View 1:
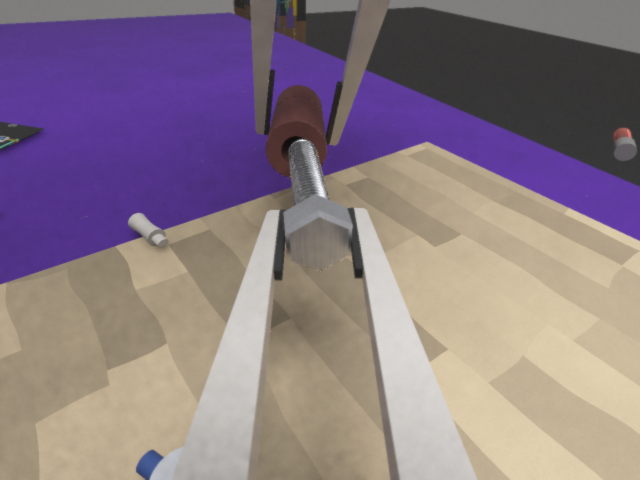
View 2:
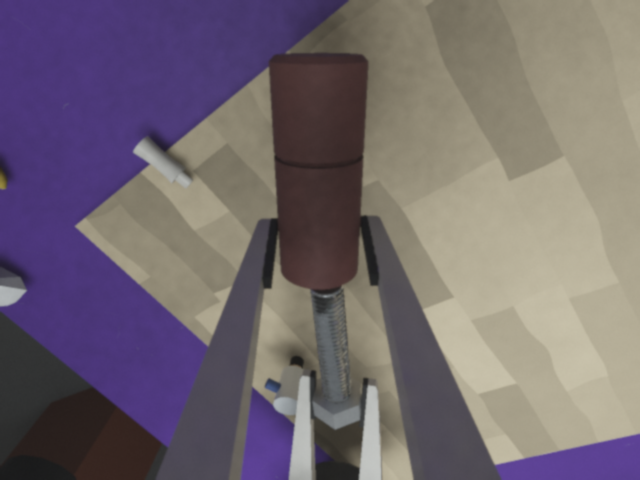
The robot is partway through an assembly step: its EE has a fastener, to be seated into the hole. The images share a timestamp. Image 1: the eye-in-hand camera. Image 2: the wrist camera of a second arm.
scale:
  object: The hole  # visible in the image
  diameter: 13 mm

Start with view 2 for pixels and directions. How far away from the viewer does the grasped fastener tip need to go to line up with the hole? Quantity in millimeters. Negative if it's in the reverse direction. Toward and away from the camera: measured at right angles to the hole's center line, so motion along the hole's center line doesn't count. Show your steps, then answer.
View 2: tip at (326, 284), hole at (319, 267)
View 1: tip at (302, 152), hole at (296, 150)
Let g be the gap along the axis, d the offset away from view 2's camera, and s the offset to the right in view 2
s ≈ 2.5 mm
In view 2 it looks 5.8 mm out along the axis: 0.85 g - 0.53 d + 0.01 s = 5.8
In view 1 it looks 0.4 mm out along the axis: 0.36 g + 0.93 d + 0.06 s = 0.4
Solving: g = 5.6 mm, d = -1.9 mm
Answer: +1.9
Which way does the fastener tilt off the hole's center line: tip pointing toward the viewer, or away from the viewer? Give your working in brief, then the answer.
Tip at (326, 284)
50 mm back along its center line: (336, 385)
If it were straight, that would be at (325, 388)
The difference has a component of 2.8 px away from the viewer
At about 1.99 px/mm, that's 2.8 / 1.99 = 1.4 mm
Its tail end leans asin(1.4 / 50) = 2° that way, so its tip points toward the viewer
Answer: toward
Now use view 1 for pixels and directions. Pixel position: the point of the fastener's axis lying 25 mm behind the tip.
(307, 180)
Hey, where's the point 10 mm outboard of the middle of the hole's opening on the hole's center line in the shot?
(295, 160)
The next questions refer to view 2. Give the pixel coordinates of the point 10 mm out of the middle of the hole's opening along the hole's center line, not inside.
(319, 292)
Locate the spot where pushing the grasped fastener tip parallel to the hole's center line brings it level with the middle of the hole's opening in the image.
(326, 270)
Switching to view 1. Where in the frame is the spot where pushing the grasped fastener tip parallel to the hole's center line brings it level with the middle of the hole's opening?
(302, 147)
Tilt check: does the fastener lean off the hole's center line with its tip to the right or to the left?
left
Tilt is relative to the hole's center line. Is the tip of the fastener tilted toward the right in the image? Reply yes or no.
no
